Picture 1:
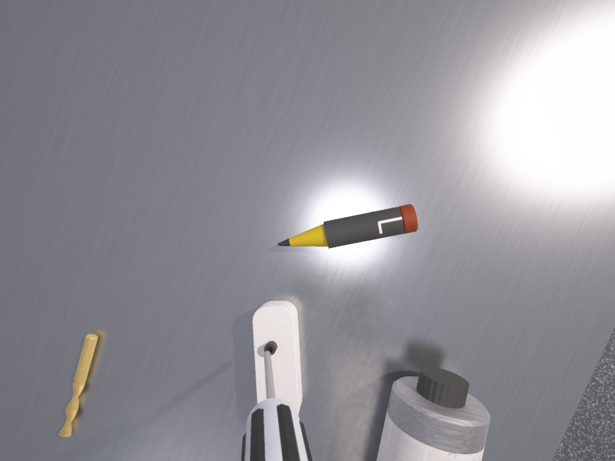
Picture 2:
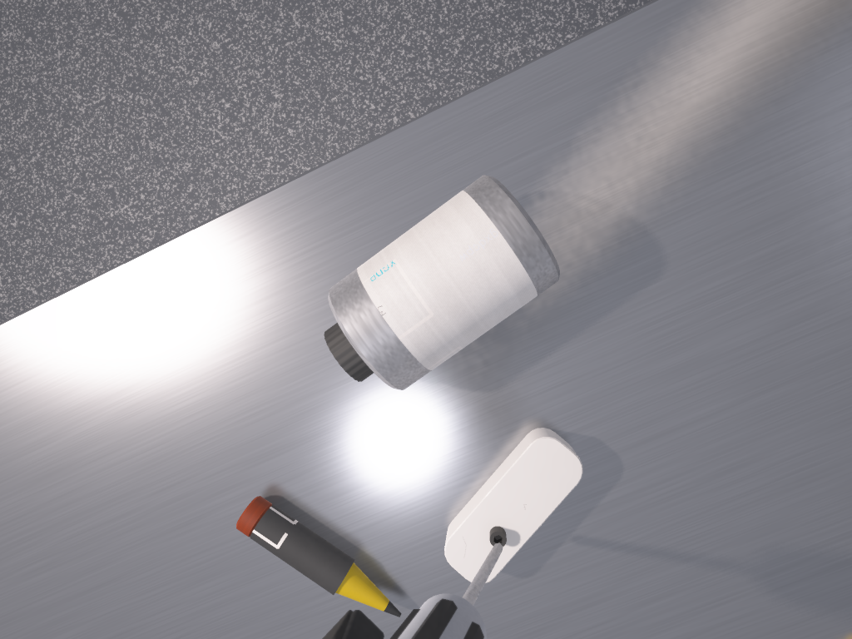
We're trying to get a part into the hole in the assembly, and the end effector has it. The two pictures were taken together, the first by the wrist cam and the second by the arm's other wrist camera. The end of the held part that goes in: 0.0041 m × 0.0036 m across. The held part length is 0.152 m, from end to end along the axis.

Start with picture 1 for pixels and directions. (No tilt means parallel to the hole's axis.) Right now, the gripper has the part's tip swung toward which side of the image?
Left
